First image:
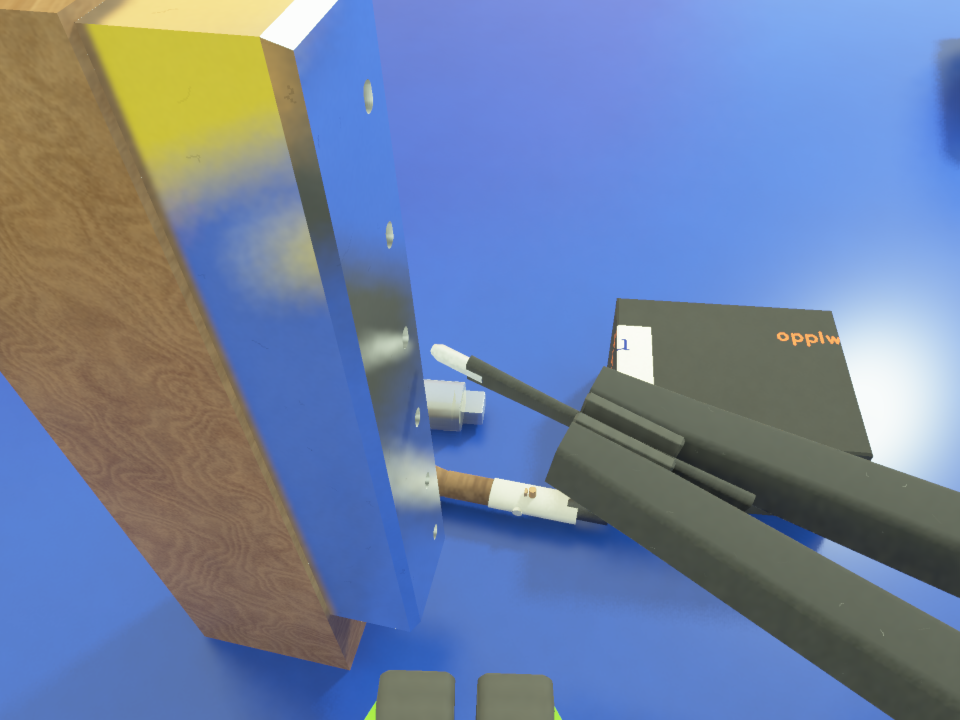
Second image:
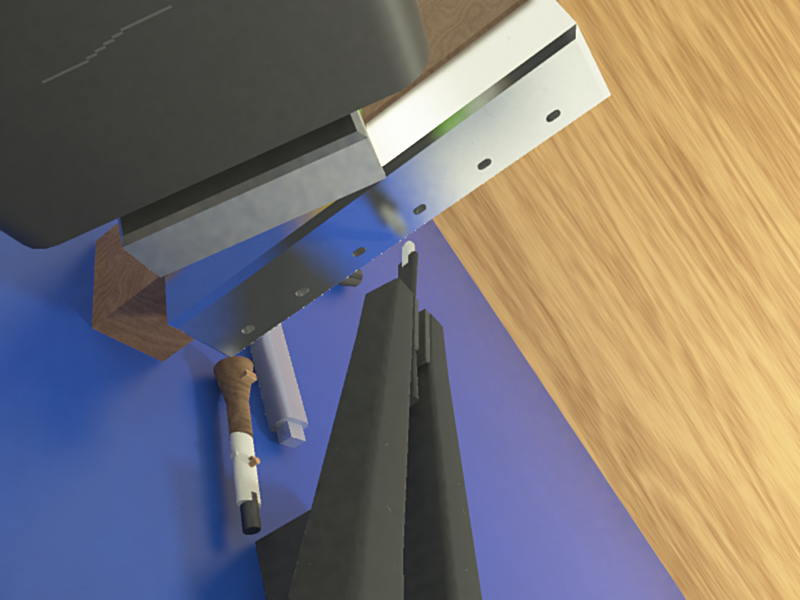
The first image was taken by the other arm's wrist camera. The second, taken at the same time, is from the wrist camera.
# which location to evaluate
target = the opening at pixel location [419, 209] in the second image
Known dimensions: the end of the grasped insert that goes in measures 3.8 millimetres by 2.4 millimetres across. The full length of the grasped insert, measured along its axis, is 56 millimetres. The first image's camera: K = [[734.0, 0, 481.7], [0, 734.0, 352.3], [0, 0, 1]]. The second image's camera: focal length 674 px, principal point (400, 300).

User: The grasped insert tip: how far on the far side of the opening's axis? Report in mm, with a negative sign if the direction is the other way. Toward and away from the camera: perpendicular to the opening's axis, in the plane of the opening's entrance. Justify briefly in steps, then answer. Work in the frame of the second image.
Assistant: The second image: tip at (408, 243), opening at (419, 209)
The first image: tip at (433, 349), opening at (405, 337)
Let g be the gap along the axis, d the offset away from the second image's camera, and s the offset to the right in the second image
s ≈ -6.3 mm
In the second image it looks 7.3 mm out along the axis: 0.69 g + 0.72 d + 0.02 s = 7.3
In the first image it looks 5.0 mm out along the axis: 0.96 g + 0.24 d - 0.14 s = 5.0
Solving: g = 2.3 mm, d = 8.2 mm
=> 8.2

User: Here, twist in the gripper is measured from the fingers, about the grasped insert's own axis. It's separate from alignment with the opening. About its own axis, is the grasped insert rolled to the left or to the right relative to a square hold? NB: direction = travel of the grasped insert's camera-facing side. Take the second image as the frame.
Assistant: left

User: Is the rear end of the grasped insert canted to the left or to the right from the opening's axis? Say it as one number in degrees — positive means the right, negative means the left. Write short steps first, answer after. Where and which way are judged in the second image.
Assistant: Tip at (408, 243)
10 mm back along its center line: (408, 267)
If it were straight, that would be at (418, 269)
The difference has a component of 8.7 px to the left
At about 3.83 px/mm, that's 8.7 / 3.83 = 2.3 mm
Its rear end leans asin(2.3 / 10) = 13° that way, so its tip points to the right
=> -13

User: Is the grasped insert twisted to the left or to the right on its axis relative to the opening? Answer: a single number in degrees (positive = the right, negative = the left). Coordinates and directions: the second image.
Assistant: -17

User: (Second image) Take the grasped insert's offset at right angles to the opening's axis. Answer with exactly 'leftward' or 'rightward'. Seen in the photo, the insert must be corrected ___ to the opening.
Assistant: rightward

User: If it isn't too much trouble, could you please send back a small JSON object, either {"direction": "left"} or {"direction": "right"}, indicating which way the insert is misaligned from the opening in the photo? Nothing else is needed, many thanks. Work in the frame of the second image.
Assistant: {"direction": "left"}

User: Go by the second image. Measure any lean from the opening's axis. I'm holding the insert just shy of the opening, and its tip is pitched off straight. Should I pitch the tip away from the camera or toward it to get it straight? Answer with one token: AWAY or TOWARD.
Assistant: TOWARD

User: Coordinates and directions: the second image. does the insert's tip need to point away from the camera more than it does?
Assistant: no
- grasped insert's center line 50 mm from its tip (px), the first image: (708, 486)
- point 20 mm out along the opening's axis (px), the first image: (530, 356)
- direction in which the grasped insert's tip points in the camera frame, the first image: [-0.88, -0.43, 0.22]
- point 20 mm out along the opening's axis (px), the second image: (442, 261)
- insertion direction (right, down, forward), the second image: [-0.26, -0.72, 0.64]
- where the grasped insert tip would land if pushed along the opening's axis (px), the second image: (406, 238)
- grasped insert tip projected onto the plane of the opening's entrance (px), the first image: (420, 347)

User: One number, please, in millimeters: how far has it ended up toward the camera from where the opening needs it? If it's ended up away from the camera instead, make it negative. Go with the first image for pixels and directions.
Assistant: -10.2 mm

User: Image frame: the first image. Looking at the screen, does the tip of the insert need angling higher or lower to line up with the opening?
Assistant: Lower

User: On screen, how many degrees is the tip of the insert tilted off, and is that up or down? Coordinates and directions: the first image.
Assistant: 17°, up

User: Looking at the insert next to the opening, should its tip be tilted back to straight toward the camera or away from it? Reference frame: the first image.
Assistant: Its tip should be tilted back toward the camera.

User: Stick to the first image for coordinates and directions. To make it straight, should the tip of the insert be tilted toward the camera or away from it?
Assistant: The tip should be tilted 3° toward the camera.
